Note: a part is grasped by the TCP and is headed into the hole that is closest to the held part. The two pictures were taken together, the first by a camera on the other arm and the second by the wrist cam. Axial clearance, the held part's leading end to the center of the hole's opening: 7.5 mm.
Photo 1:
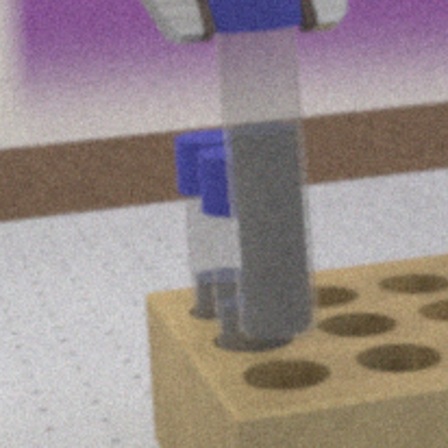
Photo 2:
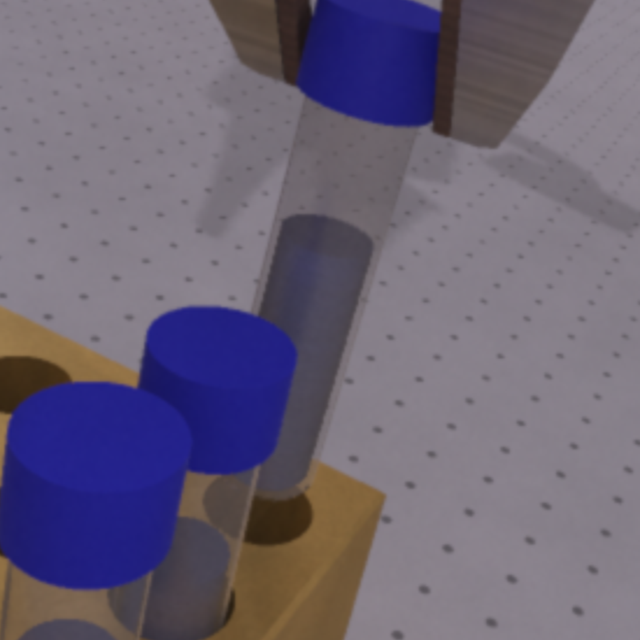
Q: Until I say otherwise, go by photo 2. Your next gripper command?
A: Shift the part 1.5 mm away from the camera. Then guide it straight in.
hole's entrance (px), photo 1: (286,374)
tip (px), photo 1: (279,330)
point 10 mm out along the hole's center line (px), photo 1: (282,318)
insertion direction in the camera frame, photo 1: [0.07, 1.00, 0.00]
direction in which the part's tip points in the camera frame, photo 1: [0.09, 1.00, 0.04]
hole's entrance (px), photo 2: (258,506)
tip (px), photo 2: (263,470)
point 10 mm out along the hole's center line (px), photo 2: (271,449)
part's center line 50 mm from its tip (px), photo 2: (354,139)
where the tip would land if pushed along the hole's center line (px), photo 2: (253,512)
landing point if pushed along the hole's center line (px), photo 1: (282,371)
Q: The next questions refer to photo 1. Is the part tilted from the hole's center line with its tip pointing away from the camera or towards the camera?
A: away
